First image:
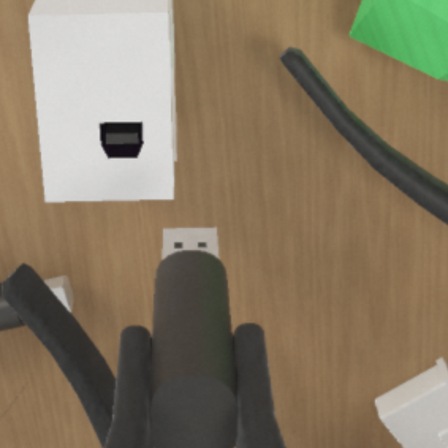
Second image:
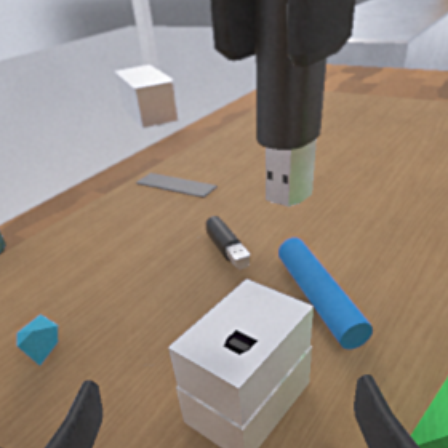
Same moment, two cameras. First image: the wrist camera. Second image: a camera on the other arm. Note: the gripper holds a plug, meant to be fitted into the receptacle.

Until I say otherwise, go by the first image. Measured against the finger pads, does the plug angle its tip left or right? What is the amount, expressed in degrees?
0 degrees
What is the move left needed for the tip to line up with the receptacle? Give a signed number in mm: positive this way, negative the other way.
13
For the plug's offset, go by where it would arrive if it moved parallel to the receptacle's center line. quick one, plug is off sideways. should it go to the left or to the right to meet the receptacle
to the left
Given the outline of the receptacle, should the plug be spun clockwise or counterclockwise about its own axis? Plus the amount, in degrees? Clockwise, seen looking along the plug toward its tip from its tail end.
0 degrees
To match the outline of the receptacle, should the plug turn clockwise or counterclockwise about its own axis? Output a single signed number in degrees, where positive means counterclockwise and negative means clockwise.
0
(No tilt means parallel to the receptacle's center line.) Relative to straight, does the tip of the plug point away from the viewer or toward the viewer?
away
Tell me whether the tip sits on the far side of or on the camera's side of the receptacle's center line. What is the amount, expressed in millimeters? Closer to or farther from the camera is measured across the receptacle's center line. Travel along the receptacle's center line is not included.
Camera's side, 5 mm
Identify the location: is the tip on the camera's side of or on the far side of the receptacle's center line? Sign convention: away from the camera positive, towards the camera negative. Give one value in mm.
-5
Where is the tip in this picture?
(190, 248)
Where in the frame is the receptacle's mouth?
(121, 140)
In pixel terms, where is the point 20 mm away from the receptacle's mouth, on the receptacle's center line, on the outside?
(115, 185)
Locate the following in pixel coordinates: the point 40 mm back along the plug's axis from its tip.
(193, 416)
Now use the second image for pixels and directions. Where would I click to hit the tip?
(286, 197)
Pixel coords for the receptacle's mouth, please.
(239, 342)
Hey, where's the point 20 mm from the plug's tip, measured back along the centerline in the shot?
(290, 93)
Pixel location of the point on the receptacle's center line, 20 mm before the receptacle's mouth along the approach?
(235, 290)
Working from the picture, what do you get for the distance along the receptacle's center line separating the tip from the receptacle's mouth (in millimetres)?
48 mm
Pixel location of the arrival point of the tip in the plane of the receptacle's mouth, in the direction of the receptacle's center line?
(283, 354)
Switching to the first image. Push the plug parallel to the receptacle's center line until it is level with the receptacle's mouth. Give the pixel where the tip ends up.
(187, 123)
